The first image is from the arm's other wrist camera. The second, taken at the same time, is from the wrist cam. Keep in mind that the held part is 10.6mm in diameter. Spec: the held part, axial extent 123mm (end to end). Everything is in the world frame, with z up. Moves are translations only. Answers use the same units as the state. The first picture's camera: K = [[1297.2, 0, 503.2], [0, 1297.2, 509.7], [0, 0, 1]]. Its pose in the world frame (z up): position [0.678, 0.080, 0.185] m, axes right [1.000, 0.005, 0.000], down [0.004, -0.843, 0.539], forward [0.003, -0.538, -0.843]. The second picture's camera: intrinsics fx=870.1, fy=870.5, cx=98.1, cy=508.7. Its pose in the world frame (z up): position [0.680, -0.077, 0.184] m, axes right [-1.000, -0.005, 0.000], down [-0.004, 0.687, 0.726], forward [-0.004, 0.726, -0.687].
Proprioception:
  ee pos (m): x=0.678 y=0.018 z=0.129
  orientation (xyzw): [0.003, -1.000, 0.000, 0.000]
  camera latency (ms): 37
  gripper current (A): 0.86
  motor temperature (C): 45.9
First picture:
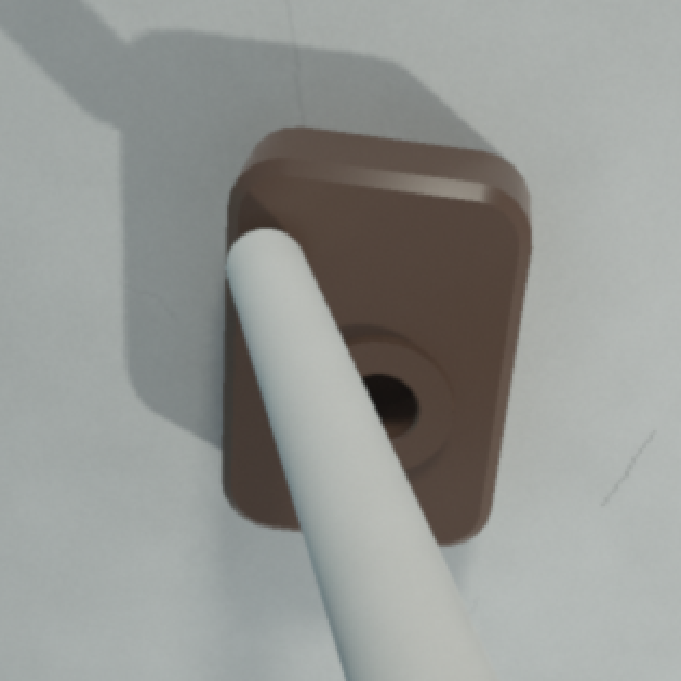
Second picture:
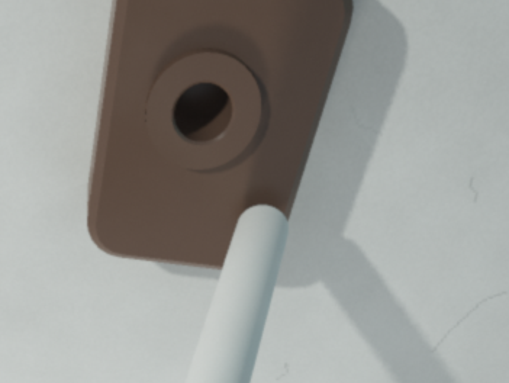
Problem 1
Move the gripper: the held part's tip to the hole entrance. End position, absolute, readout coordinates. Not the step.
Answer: x=0.692 y=-0.004 z=0.127
